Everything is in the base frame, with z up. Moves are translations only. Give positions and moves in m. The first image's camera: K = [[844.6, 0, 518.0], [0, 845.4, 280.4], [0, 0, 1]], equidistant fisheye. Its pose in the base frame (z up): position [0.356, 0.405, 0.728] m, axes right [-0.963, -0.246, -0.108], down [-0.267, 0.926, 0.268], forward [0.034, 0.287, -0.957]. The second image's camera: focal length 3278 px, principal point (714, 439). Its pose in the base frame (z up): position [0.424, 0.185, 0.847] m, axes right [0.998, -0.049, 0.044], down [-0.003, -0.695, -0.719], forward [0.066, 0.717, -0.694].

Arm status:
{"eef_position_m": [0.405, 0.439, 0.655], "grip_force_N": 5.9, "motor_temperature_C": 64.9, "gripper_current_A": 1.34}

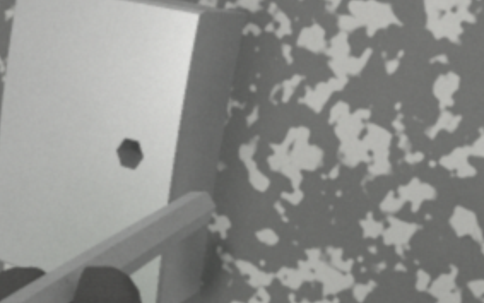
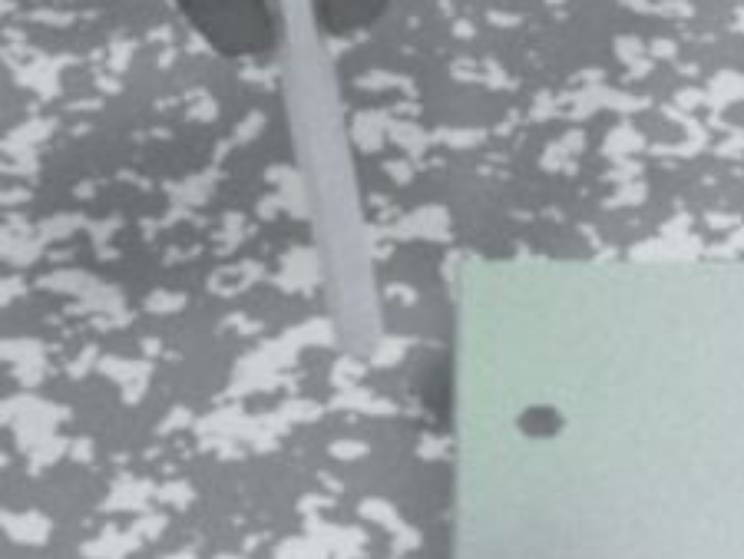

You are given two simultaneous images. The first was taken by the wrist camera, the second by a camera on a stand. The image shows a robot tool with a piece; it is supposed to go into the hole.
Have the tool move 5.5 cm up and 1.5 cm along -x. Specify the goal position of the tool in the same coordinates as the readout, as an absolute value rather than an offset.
[0.390, 0.439, 0.710]
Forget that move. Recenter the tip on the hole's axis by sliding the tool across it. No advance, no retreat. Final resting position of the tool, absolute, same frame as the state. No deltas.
[0.424, 0.436, 0.655]
